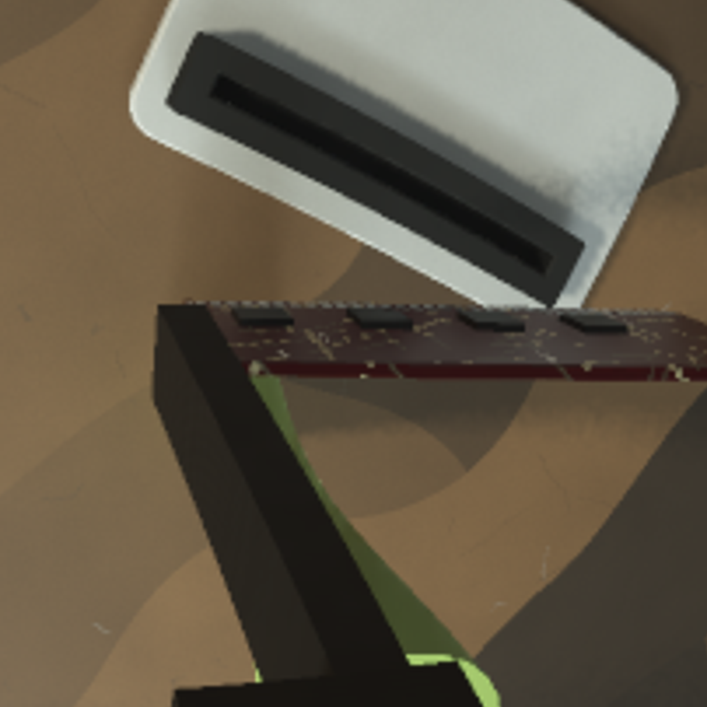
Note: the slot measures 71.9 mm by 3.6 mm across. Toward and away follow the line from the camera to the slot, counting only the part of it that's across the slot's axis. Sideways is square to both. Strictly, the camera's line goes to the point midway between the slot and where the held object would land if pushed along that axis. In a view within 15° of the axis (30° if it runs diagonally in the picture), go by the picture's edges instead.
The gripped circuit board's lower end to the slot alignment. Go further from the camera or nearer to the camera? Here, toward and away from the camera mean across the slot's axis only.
further

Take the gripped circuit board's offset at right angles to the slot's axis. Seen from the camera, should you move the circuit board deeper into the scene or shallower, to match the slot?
Deeper

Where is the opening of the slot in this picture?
(398,178)

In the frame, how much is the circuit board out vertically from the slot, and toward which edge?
11.9 mm, toward the bottom edge

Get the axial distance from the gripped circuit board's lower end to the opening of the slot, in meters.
0.0468 m

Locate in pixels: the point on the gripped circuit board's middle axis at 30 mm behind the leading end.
(532,362)

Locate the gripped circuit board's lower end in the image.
(446,311)

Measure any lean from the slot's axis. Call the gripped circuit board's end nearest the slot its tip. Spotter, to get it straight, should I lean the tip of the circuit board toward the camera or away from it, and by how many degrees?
Toward the camera, 10°

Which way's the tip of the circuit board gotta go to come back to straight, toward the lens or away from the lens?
Toward

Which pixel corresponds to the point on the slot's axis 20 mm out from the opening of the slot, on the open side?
(445,206)

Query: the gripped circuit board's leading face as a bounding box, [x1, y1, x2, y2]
[193, 299, 664, 322]

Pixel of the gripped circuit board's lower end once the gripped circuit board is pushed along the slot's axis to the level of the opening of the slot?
(336,220)

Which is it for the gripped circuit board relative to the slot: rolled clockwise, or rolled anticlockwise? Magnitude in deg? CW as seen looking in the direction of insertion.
anticlockwise, 25 degrees

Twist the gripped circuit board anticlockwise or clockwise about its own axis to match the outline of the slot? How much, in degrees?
clockwise, 25 degrees

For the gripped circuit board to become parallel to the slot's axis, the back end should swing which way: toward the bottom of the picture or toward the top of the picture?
down

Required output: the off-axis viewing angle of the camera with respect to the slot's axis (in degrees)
25 degrees
